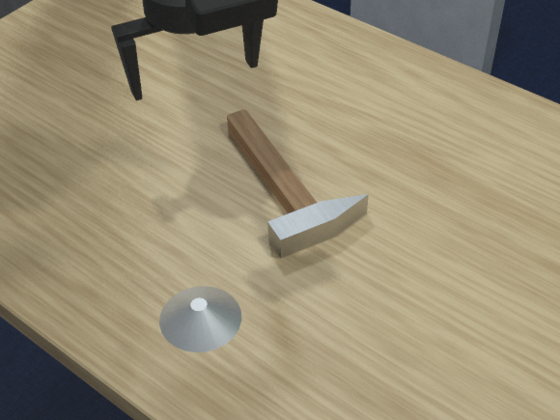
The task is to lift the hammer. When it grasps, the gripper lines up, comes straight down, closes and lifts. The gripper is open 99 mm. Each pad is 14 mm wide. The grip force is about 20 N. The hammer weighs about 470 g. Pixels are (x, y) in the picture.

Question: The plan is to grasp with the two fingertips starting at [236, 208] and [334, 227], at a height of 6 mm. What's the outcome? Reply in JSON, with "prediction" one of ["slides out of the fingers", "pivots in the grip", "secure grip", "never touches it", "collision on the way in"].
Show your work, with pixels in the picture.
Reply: Way in: a finger hits the hammer at [335, 217].
Answer: {"prediction": "collision on the way in"}
